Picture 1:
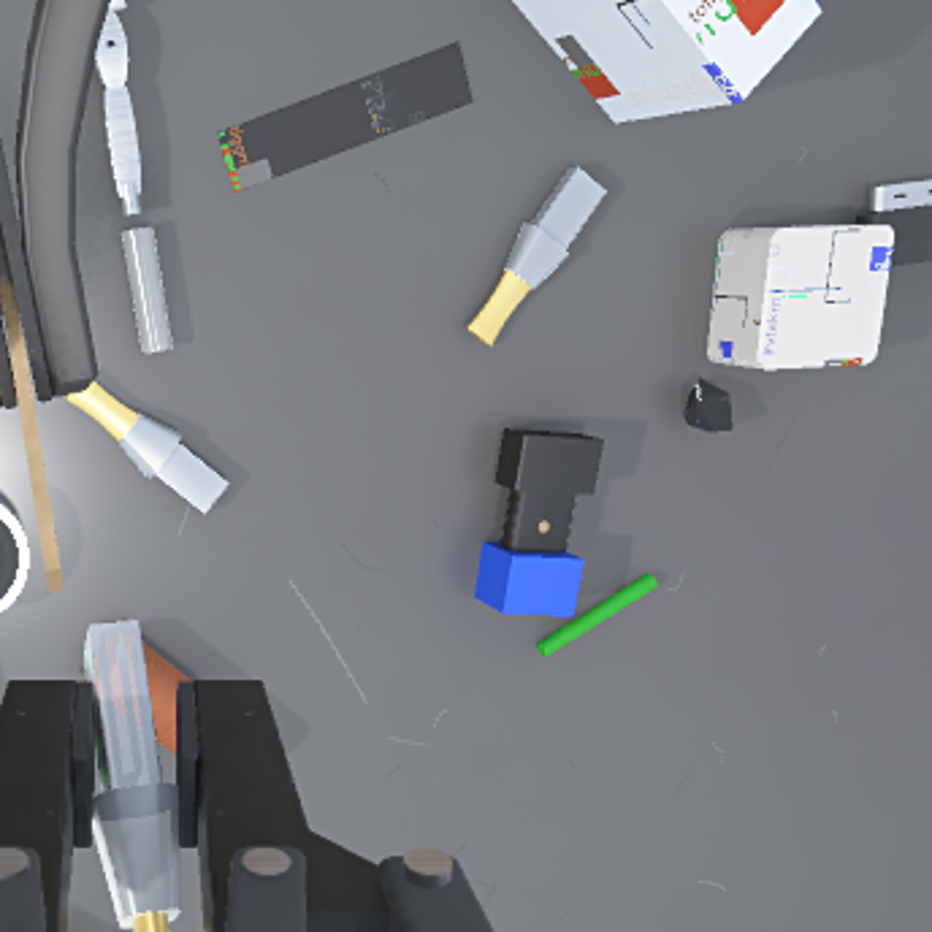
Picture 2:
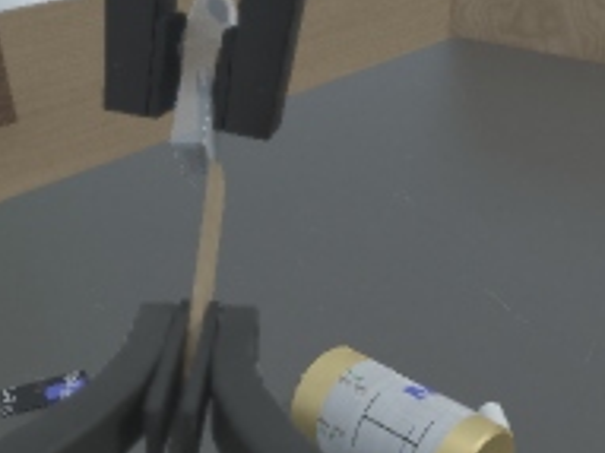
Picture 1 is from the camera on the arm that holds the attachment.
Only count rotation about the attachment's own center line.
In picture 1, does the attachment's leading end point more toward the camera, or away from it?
away
